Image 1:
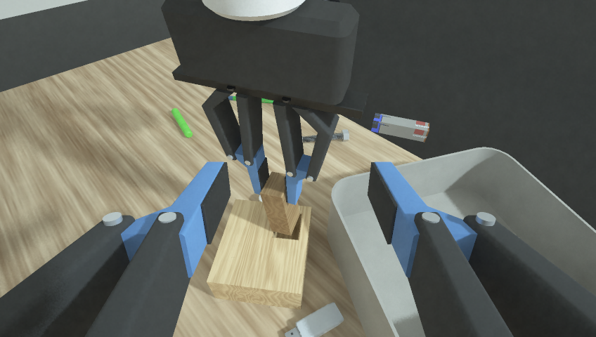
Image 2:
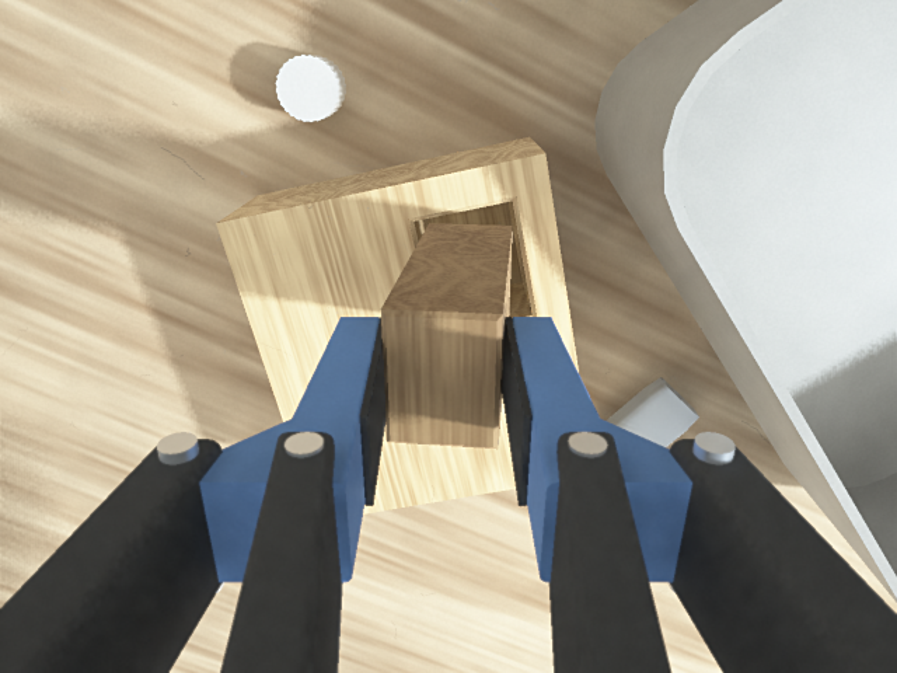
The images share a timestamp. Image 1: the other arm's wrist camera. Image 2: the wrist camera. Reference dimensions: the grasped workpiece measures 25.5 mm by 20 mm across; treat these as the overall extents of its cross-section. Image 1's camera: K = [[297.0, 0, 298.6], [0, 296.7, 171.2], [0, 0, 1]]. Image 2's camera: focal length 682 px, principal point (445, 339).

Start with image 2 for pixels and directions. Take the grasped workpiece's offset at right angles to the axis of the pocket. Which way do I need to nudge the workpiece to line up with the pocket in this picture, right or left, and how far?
Right, 1.2 mm

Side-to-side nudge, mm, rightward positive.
1.2 mm

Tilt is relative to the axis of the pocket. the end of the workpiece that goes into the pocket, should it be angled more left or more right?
left

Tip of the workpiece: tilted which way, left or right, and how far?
6.0° to the right

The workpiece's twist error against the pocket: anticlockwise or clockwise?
The twist error is clockwise.

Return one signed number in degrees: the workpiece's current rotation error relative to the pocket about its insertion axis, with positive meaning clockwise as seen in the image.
11.9

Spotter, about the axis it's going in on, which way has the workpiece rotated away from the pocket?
Clockwise
